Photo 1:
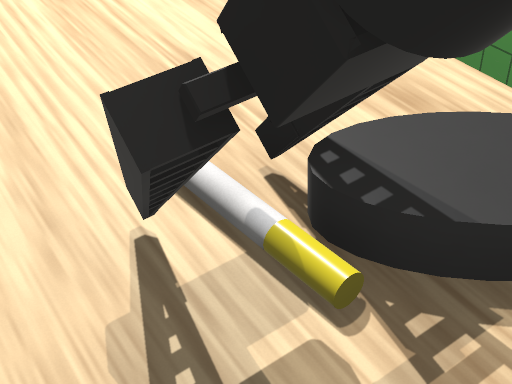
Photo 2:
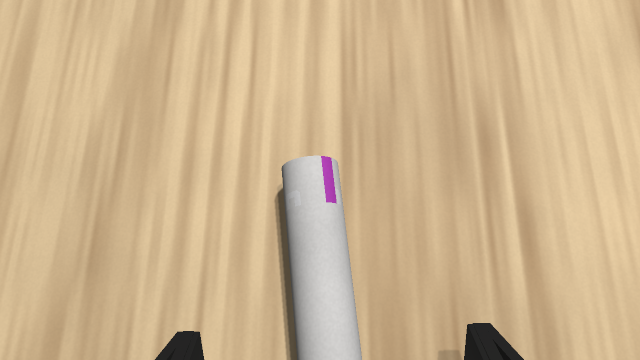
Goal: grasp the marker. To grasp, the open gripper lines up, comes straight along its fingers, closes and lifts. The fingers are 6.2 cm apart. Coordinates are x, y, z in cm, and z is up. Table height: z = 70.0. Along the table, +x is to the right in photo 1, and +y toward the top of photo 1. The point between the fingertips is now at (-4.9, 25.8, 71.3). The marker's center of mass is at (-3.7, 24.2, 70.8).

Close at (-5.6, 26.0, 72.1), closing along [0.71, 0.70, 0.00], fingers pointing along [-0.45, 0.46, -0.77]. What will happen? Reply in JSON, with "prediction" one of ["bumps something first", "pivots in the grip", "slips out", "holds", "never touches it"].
{"prediction": "slips out"}
